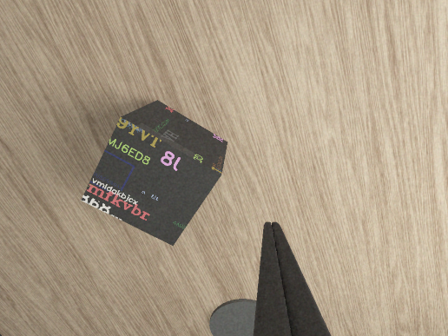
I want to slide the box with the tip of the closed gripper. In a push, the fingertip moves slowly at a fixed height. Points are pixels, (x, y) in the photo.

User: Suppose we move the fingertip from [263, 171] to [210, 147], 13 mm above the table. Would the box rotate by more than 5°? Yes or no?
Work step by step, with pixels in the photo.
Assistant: In the photo, it goes mostly left.
The center of mass is at [164, 167]. Projected to the push's height, it's at [171, 157].
The push's line passes above the center of mass.
Pushing left, above the center of mass, turns it counterclockwise.
Answer: Yes
